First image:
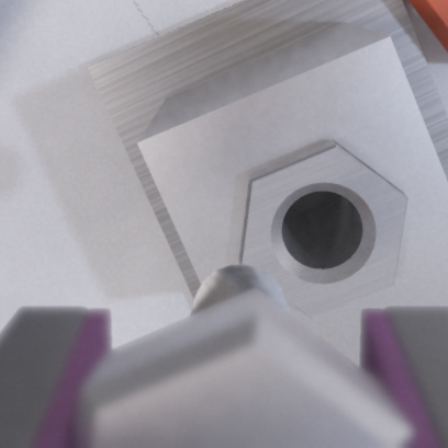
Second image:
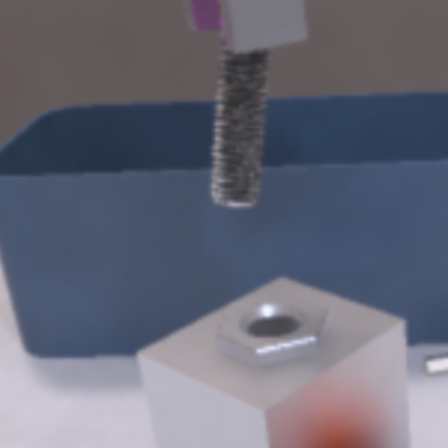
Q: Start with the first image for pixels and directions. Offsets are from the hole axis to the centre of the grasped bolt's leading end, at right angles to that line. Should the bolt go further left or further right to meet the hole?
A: right

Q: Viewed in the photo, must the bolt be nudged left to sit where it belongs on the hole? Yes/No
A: No

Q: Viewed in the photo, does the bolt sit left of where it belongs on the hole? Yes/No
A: Yes

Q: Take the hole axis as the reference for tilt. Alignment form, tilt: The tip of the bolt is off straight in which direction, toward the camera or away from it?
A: The tip is off straight by 11.5° away from the camera.

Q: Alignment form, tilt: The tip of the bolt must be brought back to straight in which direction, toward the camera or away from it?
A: The tip must be brought back 11.5° toward the camera.
